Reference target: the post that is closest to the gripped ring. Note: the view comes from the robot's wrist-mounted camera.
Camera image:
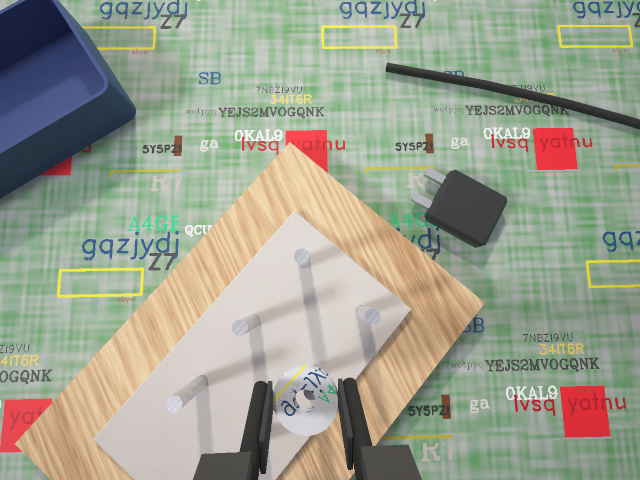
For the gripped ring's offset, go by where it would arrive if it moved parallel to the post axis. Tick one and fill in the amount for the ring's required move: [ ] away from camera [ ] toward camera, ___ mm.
Toward camera, 2.2 mm
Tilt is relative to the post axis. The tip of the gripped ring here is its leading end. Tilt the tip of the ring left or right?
Left
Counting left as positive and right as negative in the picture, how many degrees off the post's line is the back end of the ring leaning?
8°
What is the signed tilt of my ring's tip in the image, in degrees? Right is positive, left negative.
8°
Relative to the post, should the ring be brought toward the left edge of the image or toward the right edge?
It should be brought toward the right edge.
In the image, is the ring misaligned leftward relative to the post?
Yes
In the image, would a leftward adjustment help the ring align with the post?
No
